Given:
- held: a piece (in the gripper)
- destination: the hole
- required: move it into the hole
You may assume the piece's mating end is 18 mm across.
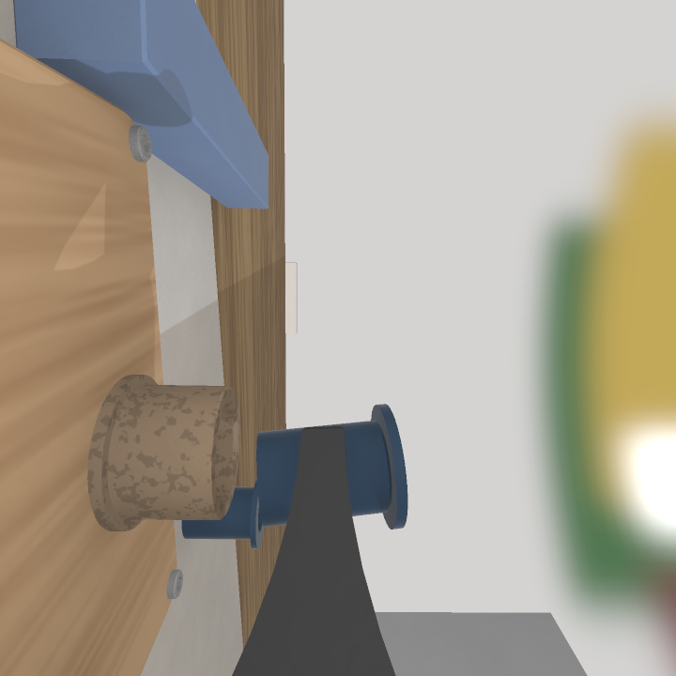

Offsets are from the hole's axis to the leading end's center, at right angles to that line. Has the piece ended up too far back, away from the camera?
Yes
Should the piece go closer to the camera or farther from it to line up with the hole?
Closer
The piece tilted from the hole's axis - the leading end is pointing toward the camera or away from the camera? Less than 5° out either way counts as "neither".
neither
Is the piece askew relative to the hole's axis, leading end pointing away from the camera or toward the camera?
toward
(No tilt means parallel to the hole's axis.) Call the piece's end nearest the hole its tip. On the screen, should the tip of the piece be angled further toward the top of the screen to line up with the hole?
Yes
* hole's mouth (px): (227, 450)
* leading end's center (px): (261, 478)
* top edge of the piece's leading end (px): (259, 432)
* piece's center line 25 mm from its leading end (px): (385, 464)
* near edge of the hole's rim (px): (216, 449)
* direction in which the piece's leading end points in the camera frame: [-0.99, 0.08, -0.10]
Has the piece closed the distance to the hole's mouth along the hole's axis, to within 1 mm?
no
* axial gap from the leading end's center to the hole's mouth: 7 mm
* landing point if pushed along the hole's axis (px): (227, 477)
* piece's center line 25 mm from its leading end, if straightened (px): (387, 479)
